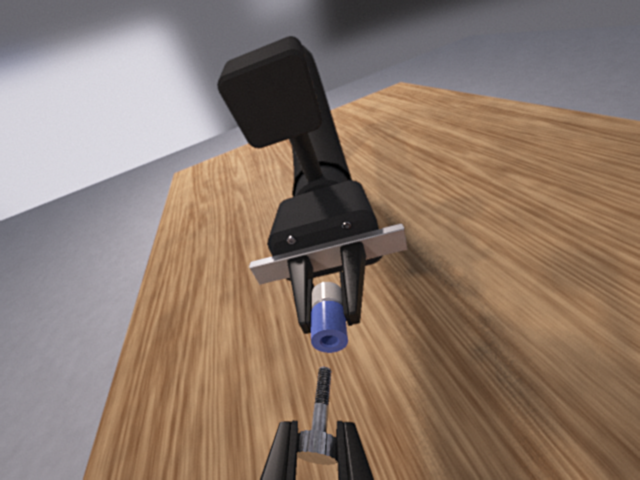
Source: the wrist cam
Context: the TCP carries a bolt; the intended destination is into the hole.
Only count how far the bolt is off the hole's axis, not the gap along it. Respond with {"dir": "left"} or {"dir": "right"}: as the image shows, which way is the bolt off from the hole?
{"dir": "left"}

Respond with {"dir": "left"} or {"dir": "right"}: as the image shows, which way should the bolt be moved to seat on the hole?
{"dir": "right"}

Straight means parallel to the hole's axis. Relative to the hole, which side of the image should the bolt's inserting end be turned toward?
Left

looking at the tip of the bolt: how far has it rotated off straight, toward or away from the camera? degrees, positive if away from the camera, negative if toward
-5°
